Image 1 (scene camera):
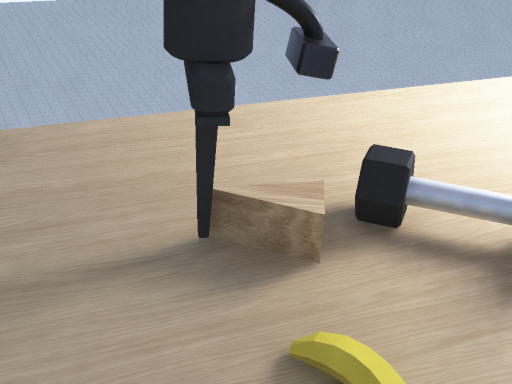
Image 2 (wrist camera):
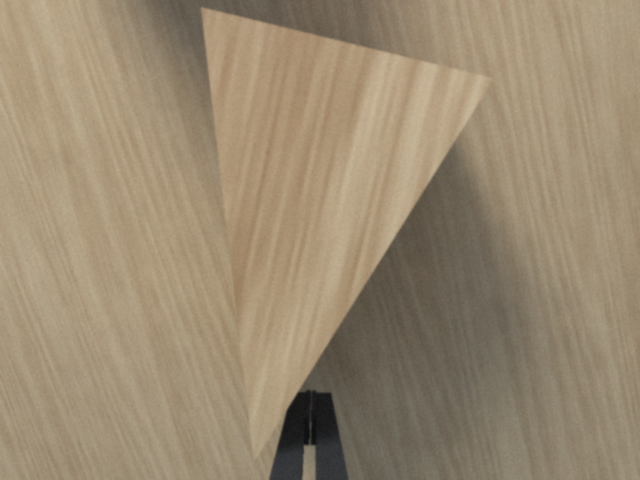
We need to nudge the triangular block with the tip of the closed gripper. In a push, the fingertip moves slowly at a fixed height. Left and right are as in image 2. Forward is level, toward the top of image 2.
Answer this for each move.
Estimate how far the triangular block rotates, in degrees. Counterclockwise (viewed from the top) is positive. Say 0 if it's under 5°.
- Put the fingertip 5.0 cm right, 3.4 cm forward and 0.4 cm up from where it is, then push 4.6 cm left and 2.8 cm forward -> 0
